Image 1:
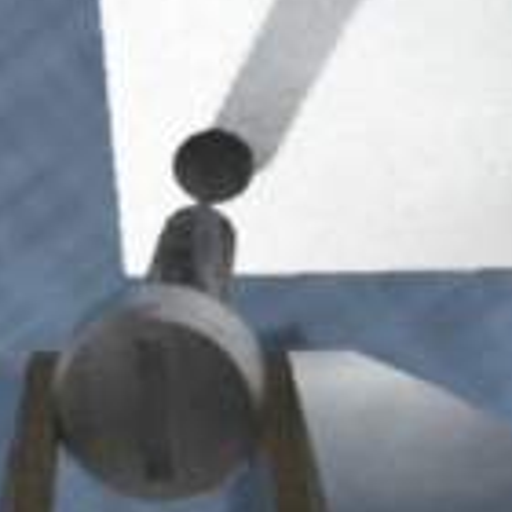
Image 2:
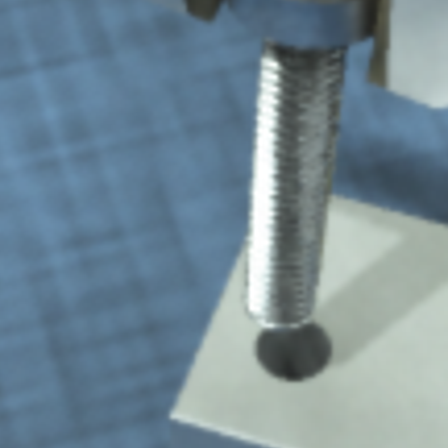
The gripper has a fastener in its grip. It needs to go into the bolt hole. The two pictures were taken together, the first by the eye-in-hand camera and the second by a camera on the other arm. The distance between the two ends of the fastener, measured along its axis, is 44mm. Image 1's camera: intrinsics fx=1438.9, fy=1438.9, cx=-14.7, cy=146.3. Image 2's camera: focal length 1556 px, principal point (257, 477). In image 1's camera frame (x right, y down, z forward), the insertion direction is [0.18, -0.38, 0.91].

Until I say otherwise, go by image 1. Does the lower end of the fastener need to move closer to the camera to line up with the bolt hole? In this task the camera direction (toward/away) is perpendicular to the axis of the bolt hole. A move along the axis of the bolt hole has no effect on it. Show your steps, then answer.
Image 1: tip at (198, 240), bolt hole at (212, 167)
Image 2: tip at (279, 305), bolt hole at (293, 348)
Let g be the gap along the axis, d the offset away from image 1's camera, and s the offset to the right in image 1
s ≈ -0.6 mm
In image 1 it looks 7.4 mm out along the axis: 0.4 g + 0.92 d = 7.4
In image 2 it looks 4.6 mm out along the axis: 0.55 g - 0.76 d - 0.35 s = 4.6
Solving: g = 11.9 mm, d = 2.9 mm
Answer: yes

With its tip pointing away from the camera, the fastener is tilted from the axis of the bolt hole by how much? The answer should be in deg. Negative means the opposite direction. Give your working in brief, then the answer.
If it were straight, the fastener would be seen about 26° from end-on
It's seen about 16° from end-on
Its tail end leans 26 - 16 = 10° closer to the camera, so its tip points farther from the camera
Answer: 10

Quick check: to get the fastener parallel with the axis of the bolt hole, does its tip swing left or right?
left

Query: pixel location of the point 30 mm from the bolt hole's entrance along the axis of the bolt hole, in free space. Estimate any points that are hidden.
(198, 303)

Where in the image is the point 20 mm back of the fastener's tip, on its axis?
(182, 303)

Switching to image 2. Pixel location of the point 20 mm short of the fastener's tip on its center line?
(293, 160)

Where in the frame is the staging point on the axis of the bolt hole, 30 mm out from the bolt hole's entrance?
(302, 180)

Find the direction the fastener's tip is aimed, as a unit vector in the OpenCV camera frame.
[-0.06, 0.62, 0.78]

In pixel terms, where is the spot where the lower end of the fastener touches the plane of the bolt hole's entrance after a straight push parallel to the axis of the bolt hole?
(277, 364)

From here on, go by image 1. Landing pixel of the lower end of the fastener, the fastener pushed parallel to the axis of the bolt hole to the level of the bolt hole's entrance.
(204, 190)

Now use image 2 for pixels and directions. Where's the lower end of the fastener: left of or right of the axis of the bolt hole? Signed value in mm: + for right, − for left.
-1.8

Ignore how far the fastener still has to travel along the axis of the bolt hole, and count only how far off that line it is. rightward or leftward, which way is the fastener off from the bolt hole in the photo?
leftward

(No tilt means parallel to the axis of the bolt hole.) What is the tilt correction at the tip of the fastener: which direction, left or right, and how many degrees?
Right, 2°

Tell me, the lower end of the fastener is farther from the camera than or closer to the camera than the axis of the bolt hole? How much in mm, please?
2.3 mm closer

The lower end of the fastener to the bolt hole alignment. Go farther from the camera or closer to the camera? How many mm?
2.3 mm farther
